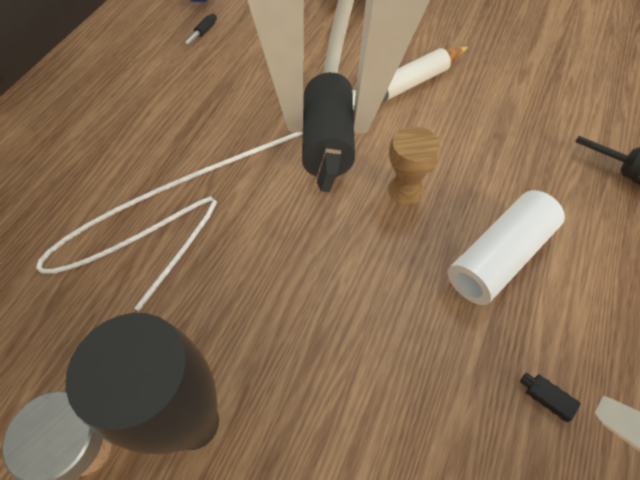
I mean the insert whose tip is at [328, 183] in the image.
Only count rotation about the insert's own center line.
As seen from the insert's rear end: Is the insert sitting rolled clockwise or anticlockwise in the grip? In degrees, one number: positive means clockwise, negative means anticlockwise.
-10
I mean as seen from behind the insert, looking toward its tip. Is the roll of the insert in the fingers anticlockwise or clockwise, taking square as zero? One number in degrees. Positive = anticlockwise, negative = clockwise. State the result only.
+10
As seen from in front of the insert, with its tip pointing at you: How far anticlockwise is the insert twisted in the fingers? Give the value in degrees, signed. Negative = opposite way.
-10
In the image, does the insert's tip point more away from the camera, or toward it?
toward
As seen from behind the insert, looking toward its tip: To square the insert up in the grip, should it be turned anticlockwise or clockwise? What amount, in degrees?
10° clockwise
